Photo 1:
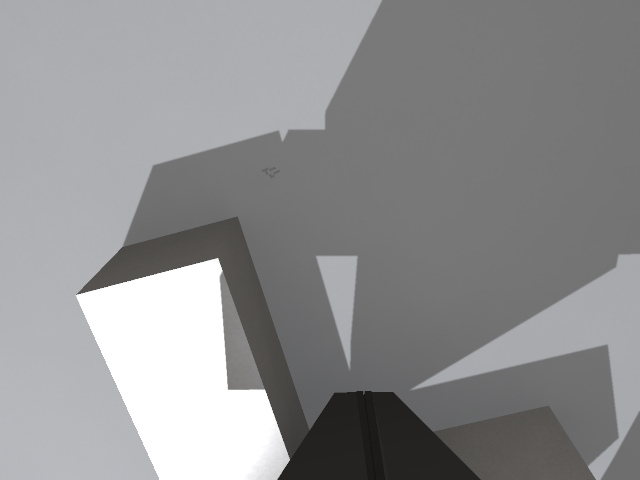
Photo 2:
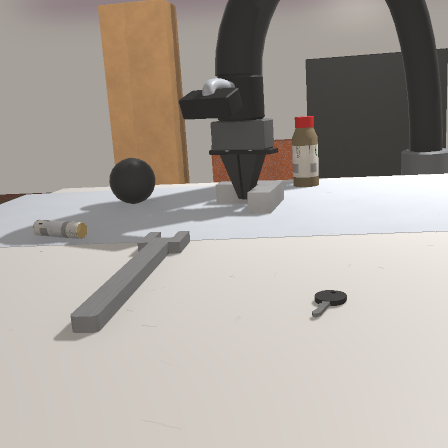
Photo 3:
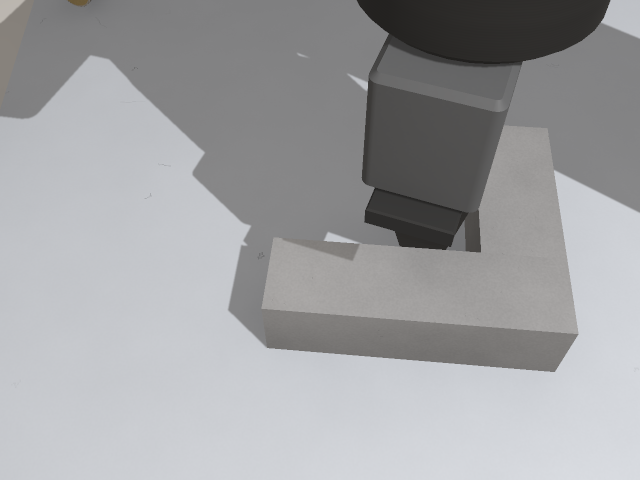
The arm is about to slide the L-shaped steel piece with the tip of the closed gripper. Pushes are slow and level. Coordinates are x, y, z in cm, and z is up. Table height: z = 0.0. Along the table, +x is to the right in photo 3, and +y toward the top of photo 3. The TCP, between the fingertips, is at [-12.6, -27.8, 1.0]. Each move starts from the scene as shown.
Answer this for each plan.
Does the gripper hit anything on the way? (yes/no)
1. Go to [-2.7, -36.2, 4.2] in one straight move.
yes
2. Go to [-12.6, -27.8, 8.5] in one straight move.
no
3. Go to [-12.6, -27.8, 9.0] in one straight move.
no
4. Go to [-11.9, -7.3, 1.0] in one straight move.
yes
